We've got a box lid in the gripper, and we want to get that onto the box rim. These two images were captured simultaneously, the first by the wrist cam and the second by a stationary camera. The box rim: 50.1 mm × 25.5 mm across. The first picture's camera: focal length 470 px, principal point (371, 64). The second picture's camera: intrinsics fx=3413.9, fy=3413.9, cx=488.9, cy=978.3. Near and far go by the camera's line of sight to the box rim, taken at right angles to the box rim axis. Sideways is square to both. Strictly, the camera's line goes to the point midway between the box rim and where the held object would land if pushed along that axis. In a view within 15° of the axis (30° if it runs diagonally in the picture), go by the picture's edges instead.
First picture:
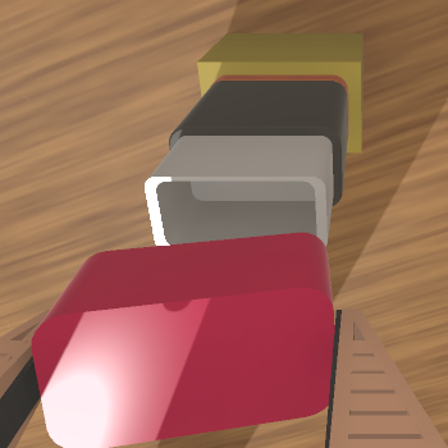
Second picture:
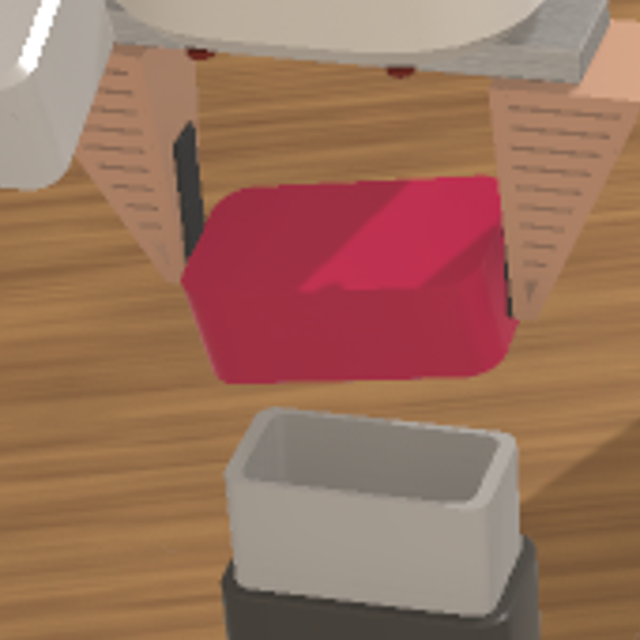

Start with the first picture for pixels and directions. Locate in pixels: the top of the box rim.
(238, 215)
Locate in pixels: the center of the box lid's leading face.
(211, 299)
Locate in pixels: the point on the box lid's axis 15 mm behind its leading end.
(198, 349)
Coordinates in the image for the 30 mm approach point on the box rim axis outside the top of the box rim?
(202, 301)
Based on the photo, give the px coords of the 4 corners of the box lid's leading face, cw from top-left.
(75, 253), (326, 229), (330, 339), (94, 370)
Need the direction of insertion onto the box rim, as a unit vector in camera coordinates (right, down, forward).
[0.00, -0.34, 0.94]
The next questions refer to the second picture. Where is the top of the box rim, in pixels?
(370, 457)
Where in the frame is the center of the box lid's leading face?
(372, 326)
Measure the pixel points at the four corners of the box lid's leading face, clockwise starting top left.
(252, 277), (540, 266), (499, 378), (203, 386)
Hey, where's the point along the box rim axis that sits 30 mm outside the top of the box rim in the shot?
(359, 314)
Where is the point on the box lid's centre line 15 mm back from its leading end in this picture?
(350, 258)
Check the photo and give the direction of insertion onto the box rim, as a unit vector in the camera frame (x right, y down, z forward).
[0.04, 0.74, 0.67]
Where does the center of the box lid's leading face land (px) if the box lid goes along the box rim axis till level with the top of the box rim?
(380, 442)
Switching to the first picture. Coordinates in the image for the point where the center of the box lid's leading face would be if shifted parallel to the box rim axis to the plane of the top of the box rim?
(238, 230)
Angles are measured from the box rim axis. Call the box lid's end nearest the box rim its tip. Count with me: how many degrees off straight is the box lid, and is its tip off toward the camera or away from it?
11 degrees, away from the camera.
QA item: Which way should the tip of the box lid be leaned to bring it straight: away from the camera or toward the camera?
The tip should be leaned 11° toward the camera.
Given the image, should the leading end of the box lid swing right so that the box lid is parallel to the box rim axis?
yes
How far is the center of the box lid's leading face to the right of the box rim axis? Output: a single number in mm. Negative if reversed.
+1.7
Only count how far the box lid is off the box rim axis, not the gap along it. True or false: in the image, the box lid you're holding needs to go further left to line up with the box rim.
True
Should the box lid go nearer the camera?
Yes
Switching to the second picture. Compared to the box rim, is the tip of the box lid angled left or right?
Right.
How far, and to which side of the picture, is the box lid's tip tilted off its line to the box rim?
11° to the right
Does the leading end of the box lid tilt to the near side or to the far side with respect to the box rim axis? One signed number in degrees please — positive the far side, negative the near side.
+4
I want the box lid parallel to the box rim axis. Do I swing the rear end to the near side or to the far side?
far side
